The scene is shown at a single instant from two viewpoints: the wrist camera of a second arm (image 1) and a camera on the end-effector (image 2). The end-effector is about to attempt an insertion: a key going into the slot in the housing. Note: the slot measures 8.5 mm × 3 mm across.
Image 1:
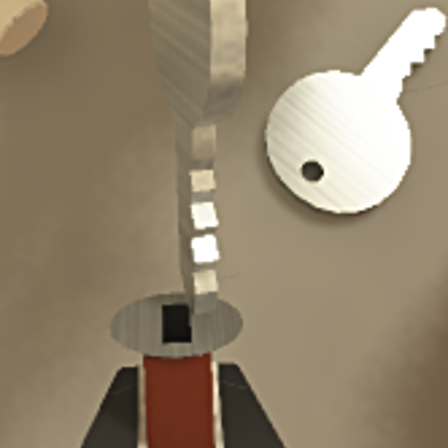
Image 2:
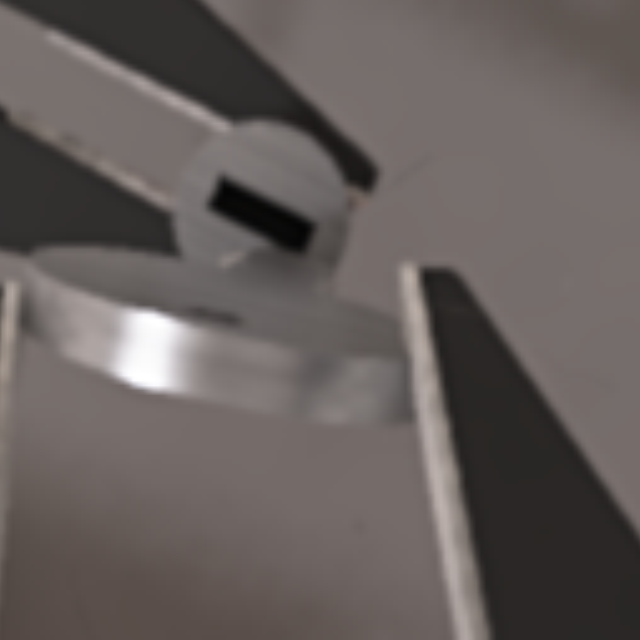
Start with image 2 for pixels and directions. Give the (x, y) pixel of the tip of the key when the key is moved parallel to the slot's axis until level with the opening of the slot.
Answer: [279, 266]

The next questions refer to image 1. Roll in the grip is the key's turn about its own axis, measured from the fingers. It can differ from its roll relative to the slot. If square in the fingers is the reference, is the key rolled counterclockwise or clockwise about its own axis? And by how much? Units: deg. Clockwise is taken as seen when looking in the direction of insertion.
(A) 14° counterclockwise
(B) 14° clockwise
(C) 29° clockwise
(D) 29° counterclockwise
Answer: B

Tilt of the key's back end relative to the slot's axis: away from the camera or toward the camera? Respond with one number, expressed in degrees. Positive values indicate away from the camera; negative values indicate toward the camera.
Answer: -1

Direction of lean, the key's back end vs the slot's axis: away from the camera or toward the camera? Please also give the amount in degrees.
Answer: toward, 1°

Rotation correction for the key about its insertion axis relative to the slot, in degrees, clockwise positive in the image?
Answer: +14

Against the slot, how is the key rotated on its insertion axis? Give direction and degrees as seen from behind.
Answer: Anticlockwise 14°

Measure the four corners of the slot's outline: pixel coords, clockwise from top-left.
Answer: [162, 305], [189, 304], [191, 342], [162, 344]

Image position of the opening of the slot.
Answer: [176, 323]

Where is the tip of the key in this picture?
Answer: [201, 308]

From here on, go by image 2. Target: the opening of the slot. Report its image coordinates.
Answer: [261, 215]

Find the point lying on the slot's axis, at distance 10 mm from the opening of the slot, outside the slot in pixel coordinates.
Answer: [249, 228]

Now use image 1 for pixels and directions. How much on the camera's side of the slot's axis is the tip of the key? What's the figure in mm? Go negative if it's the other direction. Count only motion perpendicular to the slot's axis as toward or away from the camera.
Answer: -2.8

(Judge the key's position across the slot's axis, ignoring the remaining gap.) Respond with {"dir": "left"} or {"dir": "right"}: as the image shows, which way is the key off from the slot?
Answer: {"dir": "right"}

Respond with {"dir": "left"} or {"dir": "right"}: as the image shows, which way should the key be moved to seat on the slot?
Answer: {"dir": "left"}

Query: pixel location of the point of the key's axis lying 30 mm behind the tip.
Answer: [192, 33]

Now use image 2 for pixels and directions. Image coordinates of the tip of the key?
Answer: [279, 266]

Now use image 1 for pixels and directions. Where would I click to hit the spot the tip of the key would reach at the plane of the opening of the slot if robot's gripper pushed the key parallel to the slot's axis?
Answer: [201, 310]

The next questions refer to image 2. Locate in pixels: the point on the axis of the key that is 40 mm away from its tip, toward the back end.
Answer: [214, 345]

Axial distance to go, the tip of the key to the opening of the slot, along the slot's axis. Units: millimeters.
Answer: 0.2 mm

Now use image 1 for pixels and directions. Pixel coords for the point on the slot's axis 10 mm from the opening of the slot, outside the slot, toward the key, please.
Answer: [173, 230]

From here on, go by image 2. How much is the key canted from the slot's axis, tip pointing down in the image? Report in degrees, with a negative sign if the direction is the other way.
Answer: 0
